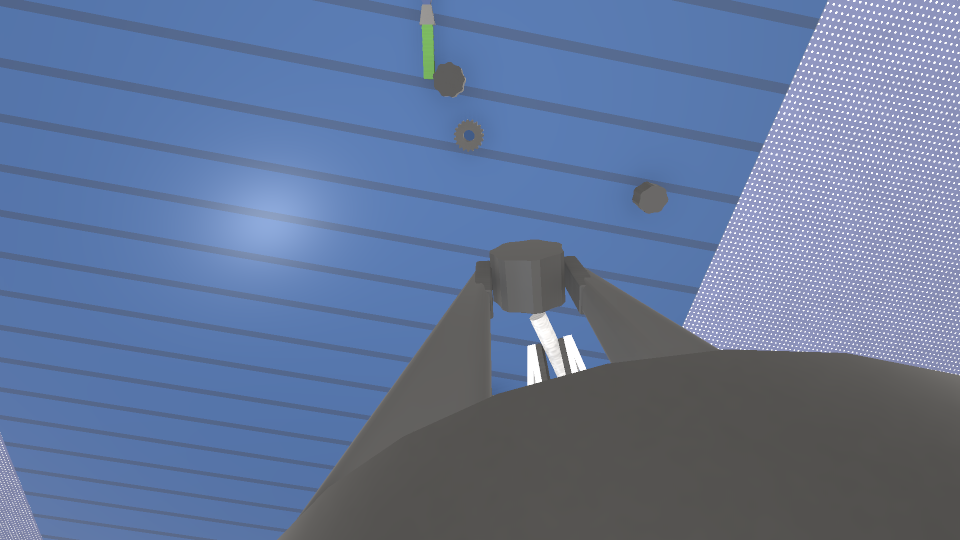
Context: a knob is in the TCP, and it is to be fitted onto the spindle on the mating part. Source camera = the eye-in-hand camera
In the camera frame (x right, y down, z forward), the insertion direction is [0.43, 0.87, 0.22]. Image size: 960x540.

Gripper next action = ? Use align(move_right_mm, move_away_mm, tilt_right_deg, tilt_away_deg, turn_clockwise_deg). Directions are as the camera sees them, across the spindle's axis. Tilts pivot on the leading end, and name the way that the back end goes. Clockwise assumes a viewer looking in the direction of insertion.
align(-0.1, -1.2, -20, 4, 0)
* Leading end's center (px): [529, 298]
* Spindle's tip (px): [537, 315]
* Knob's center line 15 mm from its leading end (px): [527, 260]
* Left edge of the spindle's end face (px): [529, 319]
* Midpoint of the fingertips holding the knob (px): [525, 270]
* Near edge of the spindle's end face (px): [538, 318]
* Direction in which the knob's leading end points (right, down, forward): [0.10, 0.95, 0.31]
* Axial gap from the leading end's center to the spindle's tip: 6.8 mm
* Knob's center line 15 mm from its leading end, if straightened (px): [513, 263]
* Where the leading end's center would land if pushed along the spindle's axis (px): [537, 314]
